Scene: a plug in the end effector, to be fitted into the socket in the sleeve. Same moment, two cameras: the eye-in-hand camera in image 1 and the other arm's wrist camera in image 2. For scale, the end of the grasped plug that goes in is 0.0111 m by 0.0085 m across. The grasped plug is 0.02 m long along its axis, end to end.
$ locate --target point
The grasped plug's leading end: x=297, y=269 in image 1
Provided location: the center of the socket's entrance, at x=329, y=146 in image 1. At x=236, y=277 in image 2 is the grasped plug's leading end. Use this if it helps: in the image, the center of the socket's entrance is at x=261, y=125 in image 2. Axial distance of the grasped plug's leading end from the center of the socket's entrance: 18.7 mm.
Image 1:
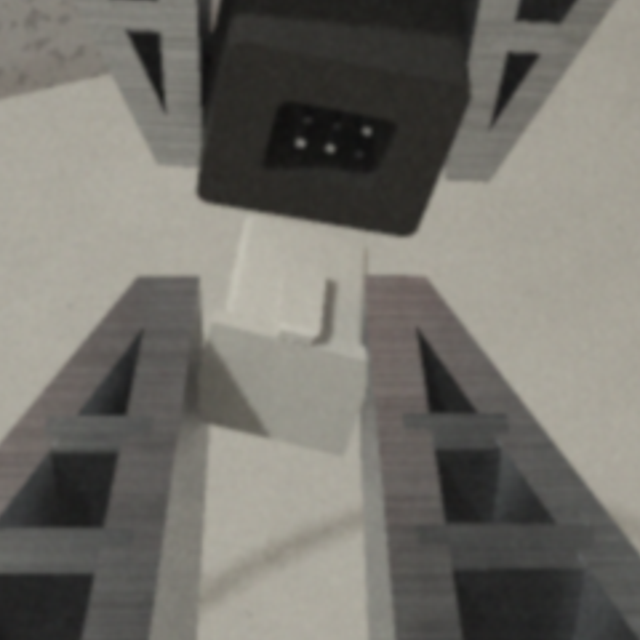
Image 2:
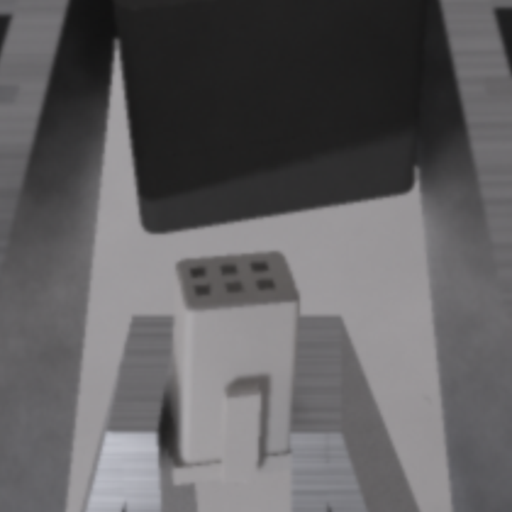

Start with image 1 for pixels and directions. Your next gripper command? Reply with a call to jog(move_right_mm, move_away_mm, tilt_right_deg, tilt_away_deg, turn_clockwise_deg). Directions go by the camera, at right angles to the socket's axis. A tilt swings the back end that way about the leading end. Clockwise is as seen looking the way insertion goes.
jog(2.7, 2.1, 3, 18, -1)
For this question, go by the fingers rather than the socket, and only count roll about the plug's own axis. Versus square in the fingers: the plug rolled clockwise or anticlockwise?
Clockwise
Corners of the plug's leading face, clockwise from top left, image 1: x=247, y=211, x=371, y=244, x=345, y=325, x=225, y=294
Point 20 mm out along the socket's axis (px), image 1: x=328, y=297
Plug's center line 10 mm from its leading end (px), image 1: x=289, y=327
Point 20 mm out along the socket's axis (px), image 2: x=266, y=269
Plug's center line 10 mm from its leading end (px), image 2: x=233, y=365
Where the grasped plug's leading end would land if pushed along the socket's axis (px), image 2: x=229, y=142
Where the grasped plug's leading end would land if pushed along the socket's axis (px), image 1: x=301, y=129
